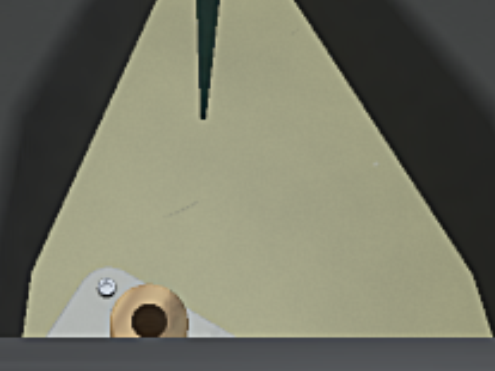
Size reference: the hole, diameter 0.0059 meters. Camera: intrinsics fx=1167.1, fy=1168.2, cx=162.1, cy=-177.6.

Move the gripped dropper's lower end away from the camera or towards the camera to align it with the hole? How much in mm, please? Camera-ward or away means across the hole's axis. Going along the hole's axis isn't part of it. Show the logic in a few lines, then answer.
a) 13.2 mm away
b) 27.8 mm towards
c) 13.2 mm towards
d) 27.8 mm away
Leading end at [203, 117], hole at [149, 321]
Gap along the axis ≈ 16.7 mm
Pushed straight in, it lands at [197, 169]
Its miss has a component of 155.1 px away from the camera
Scale that way ≈ 5.57 px/mm
Offset = 155.1 / 5.57 = 27.8 mm
Answer: b

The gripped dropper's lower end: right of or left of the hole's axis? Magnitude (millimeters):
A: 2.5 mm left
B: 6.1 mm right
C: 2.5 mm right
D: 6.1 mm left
B

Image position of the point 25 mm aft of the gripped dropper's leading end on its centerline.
[207, 23]

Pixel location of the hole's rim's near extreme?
[147, 339]

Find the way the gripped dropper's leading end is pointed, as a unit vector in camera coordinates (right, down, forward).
[0.00, 0.74, 0.67]

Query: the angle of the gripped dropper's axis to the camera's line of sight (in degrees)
34 degrees

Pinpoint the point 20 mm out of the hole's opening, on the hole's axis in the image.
[152, 262]

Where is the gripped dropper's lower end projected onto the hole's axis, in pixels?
[152, 272]

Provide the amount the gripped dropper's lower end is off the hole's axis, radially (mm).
28.5 mm
